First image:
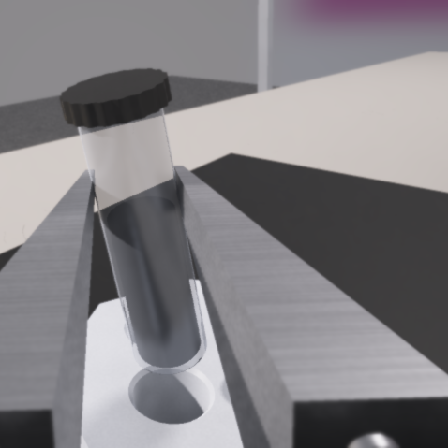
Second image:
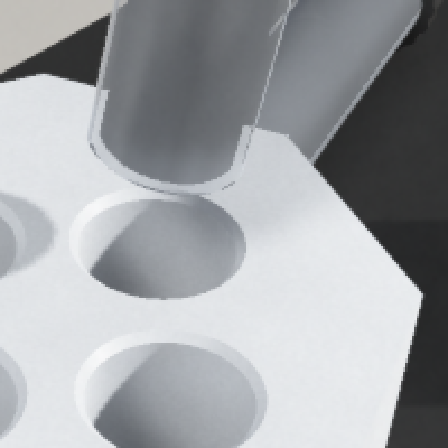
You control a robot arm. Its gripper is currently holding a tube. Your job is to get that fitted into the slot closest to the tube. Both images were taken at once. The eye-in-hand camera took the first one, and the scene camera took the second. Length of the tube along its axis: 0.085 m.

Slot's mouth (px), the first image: x=171, y=390
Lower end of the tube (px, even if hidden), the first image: x=169, y=347
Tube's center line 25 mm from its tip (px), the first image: x=155, y=279
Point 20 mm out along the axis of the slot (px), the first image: x=169, y=333
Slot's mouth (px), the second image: x=157, y=241
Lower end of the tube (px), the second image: x=164, y=155
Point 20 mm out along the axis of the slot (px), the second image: x=167, y=125
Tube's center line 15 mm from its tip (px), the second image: x=188, y=57
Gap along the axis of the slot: 15 mm
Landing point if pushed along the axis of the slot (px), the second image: x=157, y=241
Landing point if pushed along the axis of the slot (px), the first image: x=171, y=390
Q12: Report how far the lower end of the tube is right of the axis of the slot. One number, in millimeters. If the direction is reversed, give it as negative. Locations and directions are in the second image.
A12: 0
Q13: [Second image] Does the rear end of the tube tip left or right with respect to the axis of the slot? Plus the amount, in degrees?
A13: 8 degrees right
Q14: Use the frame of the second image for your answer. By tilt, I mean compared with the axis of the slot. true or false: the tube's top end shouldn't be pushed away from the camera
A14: true
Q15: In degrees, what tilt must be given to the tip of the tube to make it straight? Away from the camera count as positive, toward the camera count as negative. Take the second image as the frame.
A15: +6°
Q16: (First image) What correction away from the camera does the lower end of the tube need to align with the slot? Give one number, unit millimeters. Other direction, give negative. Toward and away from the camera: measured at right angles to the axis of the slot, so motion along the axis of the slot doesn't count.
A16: 0
